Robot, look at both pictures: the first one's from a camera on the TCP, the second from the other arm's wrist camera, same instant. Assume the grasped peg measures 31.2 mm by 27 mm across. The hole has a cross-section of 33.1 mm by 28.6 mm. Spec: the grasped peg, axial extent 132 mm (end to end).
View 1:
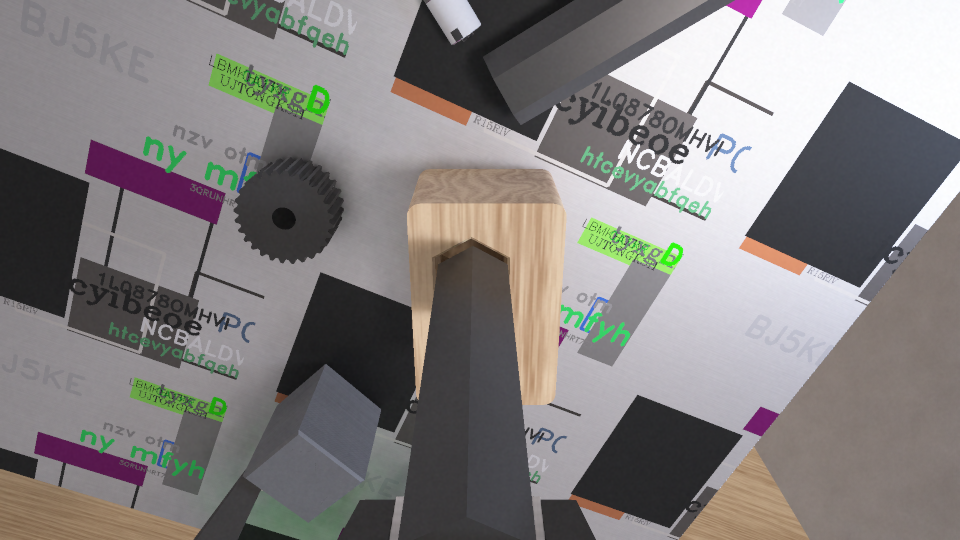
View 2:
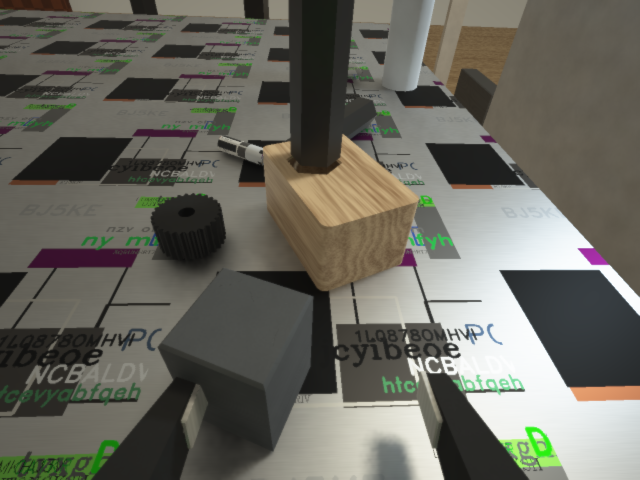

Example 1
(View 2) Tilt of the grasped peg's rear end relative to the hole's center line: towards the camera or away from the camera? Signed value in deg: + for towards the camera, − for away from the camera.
0
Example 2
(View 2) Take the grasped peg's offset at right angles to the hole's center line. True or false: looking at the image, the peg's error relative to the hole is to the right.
True
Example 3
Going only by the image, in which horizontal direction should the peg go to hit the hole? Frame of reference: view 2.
Leftward
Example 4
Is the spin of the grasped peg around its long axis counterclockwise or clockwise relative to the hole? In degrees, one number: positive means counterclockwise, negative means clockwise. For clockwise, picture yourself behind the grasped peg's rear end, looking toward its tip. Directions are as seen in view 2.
0
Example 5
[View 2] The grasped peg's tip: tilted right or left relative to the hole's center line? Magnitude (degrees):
0 deg
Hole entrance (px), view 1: [471, 277]
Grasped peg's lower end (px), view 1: [472, 282]
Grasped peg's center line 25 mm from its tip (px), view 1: [472, 313]
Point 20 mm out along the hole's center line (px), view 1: [470, 301]
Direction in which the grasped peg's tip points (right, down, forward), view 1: [0.00, -0.42, 0.91]
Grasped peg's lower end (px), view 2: [315, 155]
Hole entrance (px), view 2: [314, 161]
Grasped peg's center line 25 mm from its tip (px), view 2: [316, 116]
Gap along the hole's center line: 4 mm
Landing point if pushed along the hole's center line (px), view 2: [315, 161]
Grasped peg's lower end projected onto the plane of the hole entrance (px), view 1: [473, 278]
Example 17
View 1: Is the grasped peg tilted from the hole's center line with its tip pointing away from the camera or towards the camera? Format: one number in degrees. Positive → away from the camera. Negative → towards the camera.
0
